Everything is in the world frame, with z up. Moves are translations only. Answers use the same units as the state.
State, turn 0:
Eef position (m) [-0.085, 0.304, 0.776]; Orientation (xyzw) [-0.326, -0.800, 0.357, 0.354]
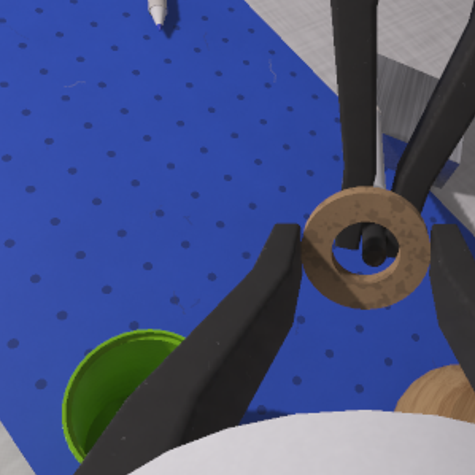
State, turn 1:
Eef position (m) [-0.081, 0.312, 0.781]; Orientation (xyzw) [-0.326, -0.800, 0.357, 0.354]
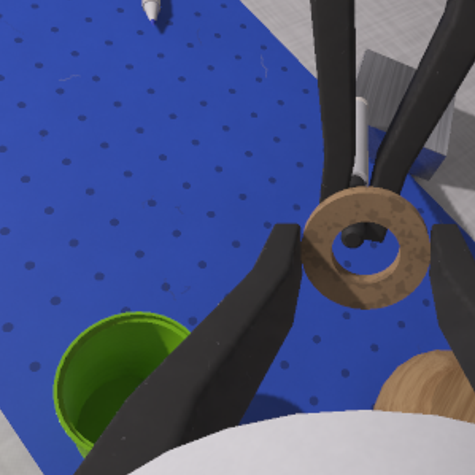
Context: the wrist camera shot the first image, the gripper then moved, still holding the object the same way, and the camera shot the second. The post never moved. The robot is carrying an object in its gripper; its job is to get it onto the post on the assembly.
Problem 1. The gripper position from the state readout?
[-0.081, 0.312, 0.781]

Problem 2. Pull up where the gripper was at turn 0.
[-0.085, 0.304, 0.776]
